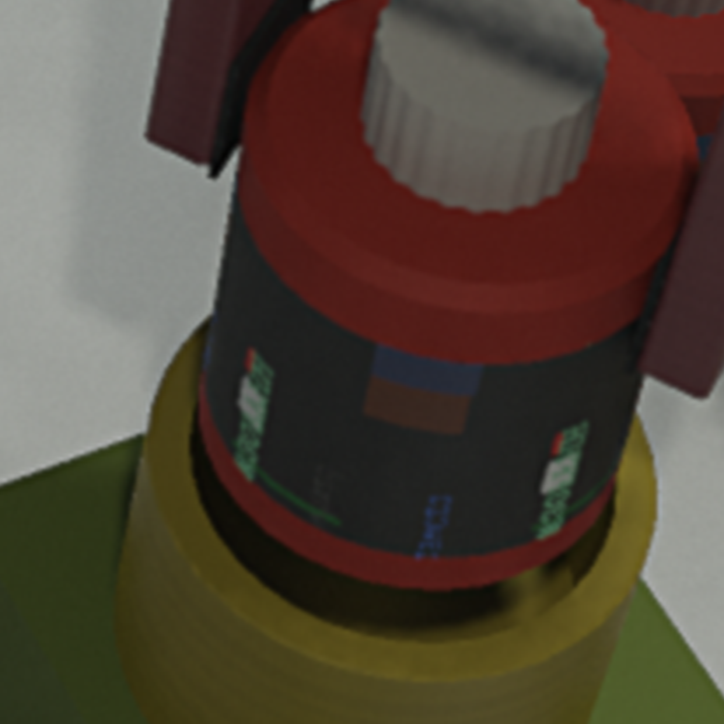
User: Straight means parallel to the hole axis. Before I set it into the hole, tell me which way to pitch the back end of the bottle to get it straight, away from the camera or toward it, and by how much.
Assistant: Toward the camera by 2.2°
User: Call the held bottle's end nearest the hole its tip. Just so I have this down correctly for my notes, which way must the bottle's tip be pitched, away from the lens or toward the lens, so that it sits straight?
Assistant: Away
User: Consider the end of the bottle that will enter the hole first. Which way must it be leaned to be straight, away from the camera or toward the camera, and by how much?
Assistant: Away from the camera, 2.2°
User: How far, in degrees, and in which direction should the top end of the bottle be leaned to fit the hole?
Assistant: 1.8° to the right
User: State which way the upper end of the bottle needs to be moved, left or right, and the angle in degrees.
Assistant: Right, 1.8 degrees
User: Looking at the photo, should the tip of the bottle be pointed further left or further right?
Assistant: It should be pointed further left.
